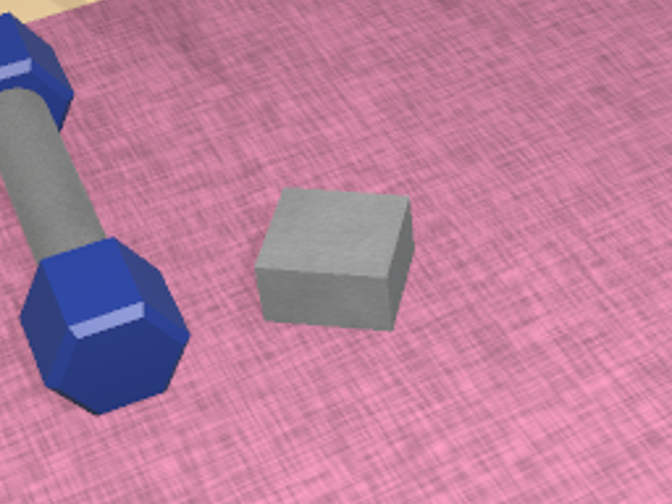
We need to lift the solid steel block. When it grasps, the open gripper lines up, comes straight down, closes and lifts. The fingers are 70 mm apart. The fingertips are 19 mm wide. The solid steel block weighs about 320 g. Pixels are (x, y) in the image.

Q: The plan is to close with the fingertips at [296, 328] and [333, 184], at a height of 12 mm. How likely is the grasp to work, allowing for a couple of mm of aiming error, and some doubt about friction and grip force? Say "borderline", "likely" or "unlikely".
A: likely
